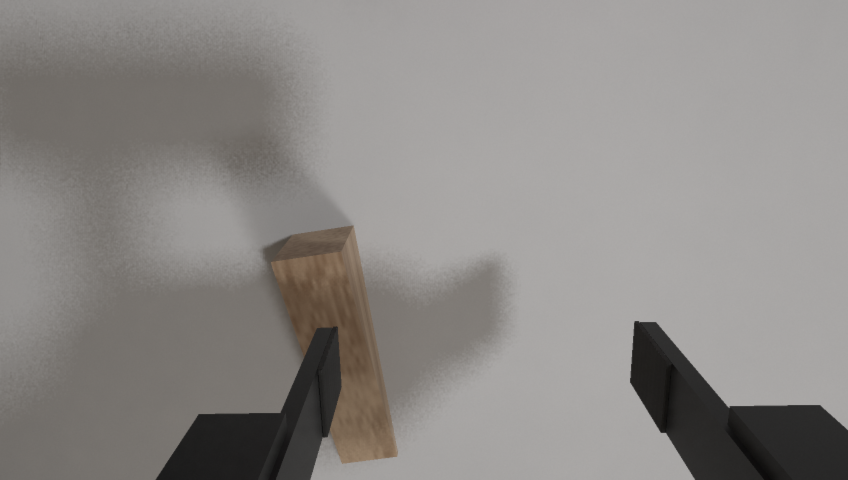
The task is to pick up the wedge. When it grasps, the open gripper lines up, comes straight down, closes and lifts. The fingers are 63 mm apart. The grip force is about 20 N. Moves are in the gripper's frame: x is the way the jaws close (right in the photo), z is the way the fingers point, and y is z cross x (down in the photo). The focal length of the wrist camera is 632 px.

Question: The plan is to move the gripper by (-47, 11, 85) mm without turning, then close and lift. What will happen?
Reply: It's held firmly, and lifts cleanly.

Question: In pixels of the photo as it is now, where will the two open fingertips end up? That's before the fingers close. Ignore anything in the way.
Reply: (244, 278) and (422, 274)

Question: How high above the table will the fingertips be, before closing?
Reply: 10 mm

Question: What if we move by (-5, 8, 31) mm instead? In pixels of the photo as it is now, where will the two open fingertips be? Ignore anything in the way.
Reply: (339, 332) and (575, 328)

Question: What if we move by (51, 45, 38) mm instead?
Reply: (539, 433) and (757, 430)

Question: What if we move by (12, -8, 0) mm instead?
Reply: (392, 322) and (689, 317)

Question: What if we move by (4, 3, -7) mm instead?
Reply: (357, 384) and (662, 379)

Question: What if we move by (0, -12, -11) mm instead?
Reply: (327, 325) and (654, 319)

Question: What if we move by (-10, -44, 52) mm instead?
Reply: (319, 127) and (548, 122)

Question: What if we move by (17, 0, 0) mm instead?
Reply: (417, 355) and (710, 350)

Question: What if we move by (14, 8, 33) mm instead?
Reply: (410, 329) and (644, 324)
